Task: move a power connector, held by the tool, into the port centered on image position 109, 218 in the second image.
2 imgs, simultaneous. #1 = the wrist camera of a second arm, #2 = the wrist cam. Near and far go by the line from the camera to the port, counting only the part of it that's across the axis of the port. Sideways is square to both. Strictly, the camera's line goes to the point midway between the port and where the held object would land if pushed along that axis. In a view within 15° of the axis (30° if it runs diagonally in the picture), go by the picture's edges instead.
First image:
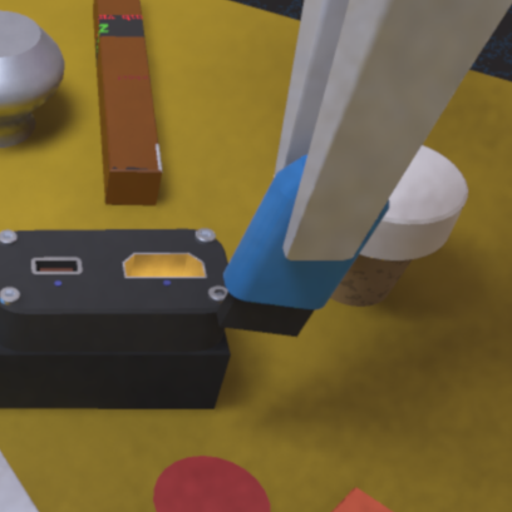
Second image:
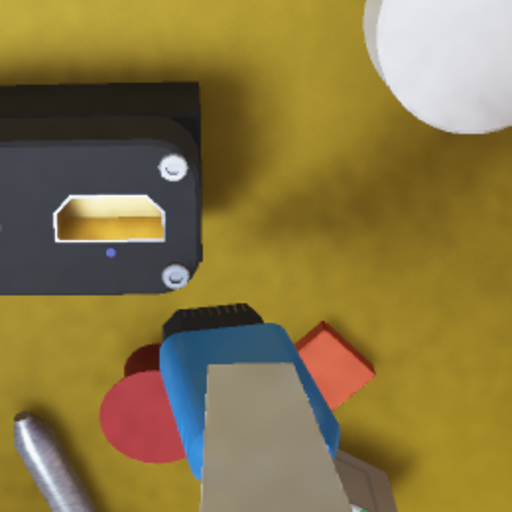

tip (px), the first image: (254, 320)
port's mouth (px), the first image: (163, 265)
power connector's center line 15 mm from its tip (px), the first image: (277, 282)
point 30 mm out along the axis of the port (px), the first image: (179, 184)
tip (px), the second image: (211, 323)
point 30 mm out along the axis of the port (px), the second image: (97, 283)
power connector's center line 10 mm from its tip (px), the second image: (221, 346)
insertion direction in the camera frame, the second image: [-0.03, -0.33, 0.95]
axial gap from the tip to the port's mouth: 2.1 mm
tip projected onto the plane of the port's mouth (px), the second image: (211, 319)
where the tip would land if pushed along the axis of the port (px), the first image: (253, 325)
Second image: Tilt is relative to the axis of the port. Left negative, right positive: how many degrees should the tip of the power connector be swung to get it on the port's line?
10°
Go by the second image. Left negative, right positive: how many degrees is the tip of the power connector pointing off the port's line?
-10°
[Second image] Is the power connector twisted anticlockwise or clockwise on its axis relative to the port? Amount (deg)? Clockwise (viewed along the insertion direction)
0°
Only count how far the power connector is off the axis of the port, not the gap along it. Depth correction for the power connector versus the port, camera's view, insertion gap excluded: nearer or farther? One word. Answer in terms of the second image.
nearer
